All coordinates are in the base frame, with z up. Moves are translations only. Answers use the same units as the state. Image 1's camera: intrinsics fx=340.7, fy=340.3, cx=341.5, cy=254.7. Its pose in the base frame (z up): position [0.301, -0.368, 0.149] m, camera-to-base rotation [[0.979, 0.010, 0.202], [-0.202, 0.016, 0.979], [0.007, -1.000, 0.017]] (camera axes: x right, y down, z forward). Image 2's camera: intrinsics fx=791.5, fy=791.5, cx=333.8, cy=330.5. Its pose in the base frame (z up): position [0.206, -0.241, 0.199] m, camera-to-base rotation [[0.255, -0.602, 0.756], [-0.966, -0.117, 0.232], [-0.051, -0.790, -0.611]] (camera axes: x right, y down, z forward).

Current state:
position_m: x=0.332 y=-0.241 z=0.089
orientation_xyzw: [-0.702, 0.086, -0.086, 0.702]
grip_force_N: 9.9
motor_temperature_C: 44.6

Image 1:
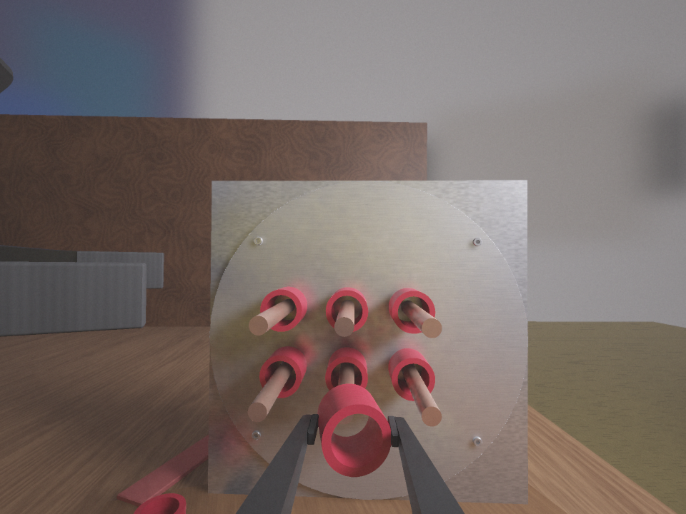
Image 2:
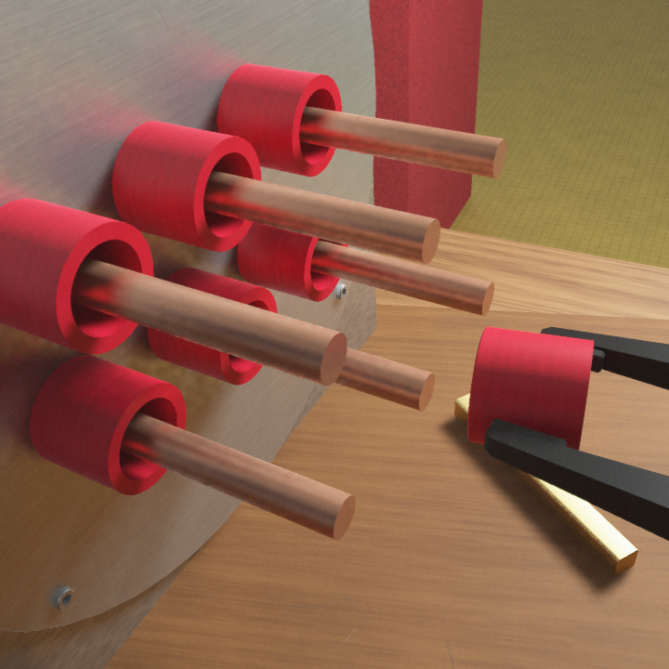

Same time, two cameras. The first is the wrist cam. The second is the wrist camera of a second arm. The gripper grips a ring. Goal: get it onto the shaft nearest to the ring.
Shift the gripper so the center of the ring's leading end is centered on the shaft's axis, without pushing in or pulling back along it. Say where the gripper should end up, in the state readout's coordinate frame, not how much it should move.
x=0.330 y=-0.241 z=0.084
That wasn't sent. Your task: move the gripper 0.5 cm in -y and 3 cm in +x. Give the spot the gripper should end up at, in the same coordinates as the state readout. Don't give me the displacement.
x=0.362 y=-0.246 z=0.089
